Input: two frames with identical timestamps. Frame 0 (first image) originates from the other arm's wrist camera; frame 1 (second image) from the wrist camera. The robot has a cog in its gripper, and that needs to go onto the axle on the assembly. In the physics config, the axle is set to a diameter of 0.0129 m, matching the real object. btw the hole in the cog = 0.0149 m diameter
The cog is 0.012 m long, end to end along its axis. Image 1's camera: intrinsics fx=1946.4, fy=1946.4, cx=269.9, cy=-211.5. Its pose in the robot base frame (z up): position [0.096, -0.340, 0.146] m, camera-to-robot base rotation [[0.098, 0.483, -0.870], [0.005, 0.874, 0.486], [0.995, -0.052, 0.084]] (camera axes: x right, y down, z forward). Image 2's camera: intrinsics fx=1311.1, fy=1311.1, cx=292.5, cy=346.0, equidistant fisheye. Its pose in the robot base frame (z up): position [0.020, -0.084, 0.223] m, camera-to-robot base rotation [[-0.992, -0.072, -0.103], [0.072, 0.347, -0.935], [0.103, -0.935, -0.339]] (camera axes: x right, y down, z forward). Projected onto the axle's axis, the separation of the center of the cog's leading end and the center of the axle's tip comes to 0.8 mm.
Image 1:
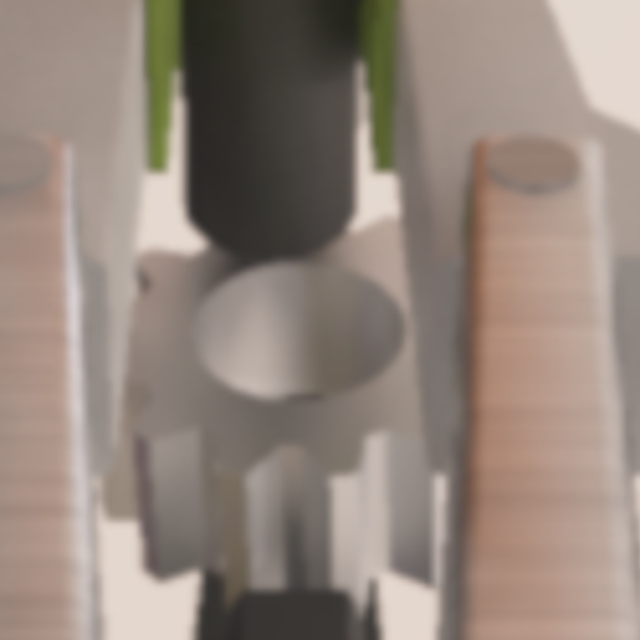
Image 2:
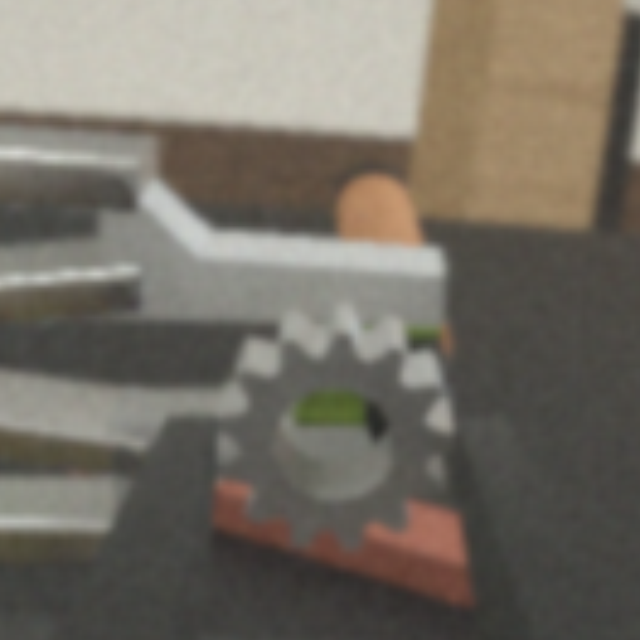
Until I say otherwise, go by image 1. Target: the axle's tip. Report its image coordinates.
(270, 226)

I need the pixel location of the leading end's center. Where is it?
(299, 327)

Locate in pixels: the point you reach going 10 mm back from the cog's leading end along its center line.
(303, 441)

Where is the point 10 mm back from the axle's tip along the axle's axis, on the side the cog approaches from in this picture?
(270, 333)

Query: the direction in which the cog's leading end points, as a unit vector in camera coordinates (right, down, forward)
[-0.03, -0.92, -0.39]

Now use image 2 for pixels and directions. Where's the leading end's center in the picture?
(335, 410)

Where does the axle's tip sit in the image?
(413, 422)

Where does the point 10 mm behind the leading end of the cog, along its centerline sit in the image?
(334, 439)

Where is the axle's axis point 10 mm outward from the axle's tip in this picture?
(419, 454)

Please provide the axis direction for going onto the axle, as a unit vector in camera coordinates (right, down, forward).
[0.01, -0.35, 0.94]

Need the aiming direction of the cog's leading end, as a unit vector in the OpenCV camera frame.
[0.04, -0.32, 0.95]

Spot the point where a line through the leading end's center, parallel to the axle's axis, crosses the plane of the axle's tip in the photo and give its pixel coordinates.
(335, 407)

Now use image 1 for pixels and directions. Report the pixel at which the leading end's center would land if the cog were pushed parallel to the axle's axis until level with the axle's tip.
(299, 319)

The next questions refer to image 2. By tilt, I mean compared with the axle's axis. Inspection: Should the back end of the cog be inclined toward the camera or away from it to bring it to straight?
The back end should be inclined 2° away from the camera.

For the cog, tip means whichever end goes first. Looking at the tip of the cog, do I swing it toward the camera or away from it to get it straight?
Toward

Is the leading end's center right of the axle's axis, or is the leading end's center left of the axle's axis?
Left

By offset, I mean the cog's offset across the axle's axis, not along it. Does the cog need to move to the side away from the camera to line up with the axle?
Yes

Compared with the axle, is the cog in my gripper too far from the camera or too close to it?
It's too close to the camera.
